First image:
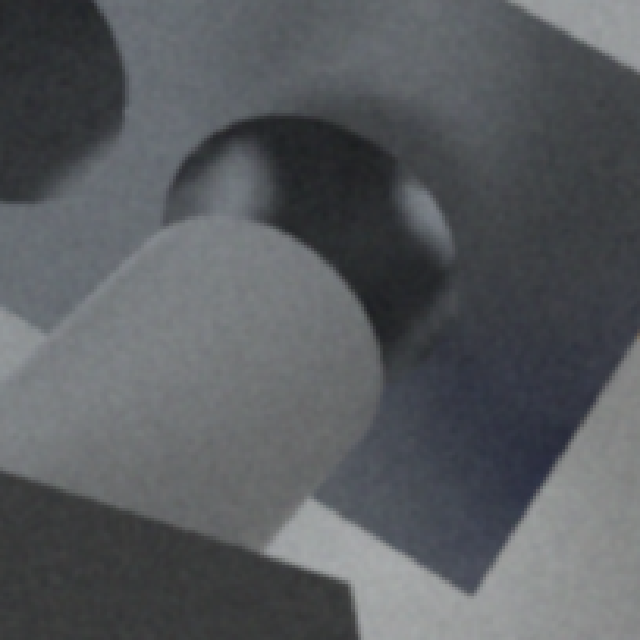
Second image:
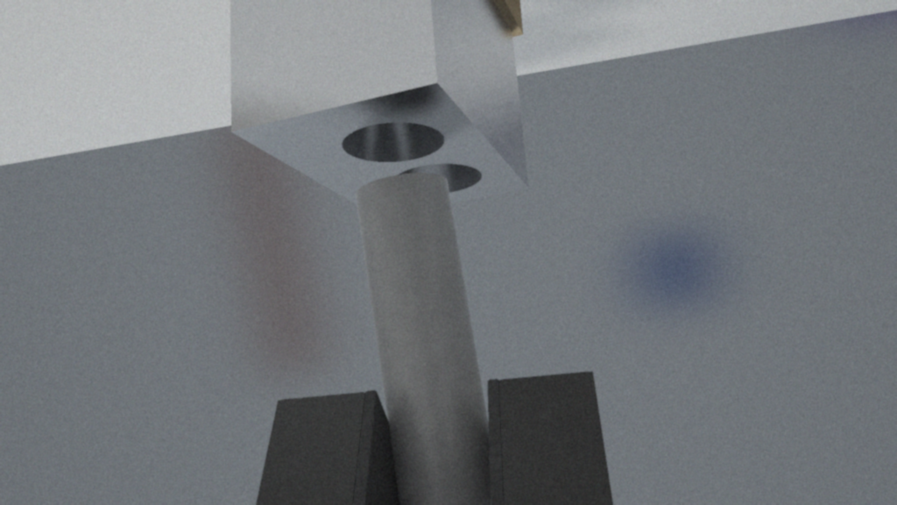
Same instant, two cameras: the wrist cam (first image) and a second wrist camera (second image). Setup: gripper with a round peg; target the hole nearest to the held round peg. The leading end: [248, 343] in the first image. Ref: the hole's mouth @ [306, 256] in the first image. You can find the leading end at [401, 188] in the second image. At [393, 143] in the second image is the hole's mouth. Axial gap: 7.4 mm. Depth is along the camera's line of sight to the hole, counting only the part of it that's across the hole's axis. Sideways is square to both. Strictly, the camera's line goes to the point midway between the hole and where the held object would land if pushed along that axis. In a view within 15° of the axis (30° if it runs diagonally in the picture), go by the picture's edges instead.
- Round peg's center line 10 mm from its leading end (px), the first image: [147, 449]
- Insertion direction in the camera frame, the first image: [0.50, -0.41, 0.77]
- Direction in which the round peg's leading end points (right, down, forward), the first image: [0.57, -0.42, 0.70]
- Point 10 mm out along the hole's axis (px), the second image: [397, 207]
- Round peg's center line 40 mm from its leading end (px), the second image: [445, 468]
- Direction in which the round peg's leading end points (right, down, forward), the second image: [-0.16, -0.97, 0.20]
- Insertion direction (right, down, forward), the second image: [-0.08, -0.97, 0.24]
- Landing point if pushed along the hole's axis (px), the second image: [398, 141]
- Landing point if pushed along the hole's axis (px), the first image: [304, 274]
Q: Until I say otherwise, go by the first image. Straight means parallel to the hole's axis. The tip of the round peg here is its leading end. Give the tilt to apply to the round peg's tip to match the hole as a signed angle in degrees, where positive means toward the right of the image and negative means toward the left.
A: -3°
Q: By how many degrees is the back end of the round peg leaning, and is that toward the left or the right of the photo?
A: 3°, toward the left.
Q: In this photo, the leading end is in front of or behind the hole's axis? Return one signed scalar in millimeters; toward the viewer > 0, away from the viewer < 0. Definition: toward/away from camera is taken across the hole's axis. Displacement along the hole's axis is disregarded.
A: -1
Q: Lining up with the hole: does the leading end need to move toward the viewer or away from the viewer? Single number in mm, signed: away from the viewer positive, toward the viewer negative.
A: -1
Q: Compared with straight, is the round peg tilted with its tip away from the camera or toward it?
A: It's tilted with its tip toward the camera.
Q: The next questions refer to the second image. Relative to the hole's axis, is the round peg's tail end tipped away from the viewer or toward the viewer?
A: Away
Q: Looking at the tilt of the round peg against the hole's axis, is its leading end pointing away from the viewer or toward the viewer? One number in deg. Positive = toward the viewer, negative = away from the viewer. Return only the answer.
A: 2
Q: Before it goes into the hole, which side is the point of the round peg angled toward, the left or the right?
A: It's angled toward the left.
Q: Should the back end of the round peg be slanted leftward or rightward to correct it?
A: It should be slanted leftward.
